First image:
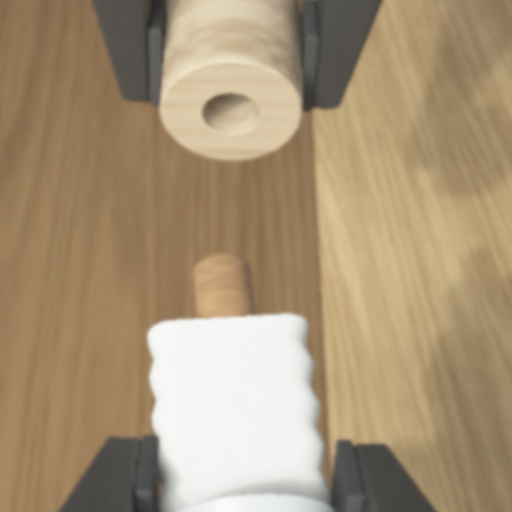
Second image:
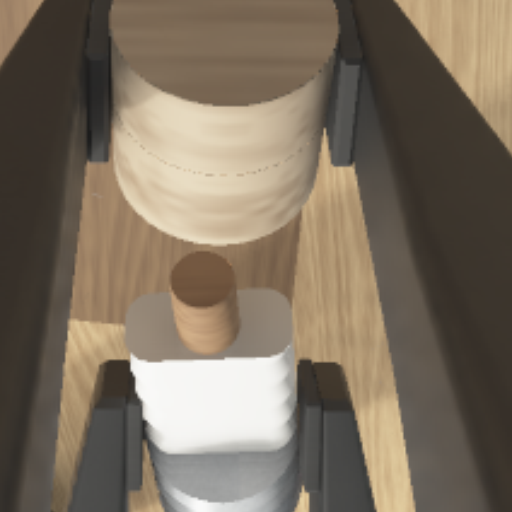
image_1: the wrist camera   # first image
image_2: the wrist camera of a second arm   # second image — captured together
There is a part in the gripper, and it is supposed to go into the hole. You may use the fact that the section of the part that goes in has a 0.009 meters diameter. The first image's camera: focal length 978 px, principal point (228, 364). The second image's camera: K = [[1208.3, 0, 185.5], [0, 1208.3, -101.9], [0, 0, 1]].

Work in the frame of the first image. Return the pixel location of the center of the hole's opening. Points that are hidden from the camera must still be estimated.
(231, 114)
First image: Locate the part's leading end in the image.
(222, 269)
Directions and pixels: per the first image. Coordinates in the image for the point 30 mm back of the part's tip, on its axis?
(239, 448)
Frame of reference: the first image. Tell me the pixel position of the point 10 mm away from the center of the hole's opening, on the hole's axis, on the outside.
(229, 161)
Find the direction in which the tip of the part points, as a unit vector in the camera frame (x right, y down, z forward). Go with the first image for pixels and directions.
[-0.08, -0.88, 0.47]
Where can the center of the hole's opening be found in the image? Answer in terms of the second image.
(215, 158)
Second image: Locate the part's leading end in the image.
(201, 278)
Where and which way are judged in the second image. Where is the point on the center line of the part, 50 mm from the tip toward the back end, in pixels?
(225, 446)
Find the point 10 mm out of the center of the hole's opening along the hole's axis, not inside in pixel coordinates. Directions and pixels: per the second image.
(212, 208)
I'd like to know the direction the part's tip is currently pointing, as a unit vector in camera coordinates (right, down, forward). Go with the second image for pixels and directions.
[-0.08, -0.75, -0.66]
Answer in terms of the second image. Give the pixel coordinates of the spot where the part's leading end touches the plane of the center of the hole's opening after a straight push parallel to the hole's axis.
(209, 141)
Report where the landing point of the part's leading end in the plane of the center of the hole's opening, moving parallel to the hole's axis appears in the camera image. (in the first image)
(226, 124)
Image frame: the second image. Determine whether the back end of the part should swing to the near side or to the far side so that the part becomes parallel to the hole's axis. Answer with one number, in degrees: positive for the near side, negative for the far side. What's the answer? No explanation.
0.8
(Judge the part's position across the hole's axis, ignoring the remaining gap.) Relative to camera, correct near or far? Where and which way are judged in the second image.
Near
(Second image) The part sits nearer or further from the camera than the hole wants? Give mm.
Further, 2.3 mm.
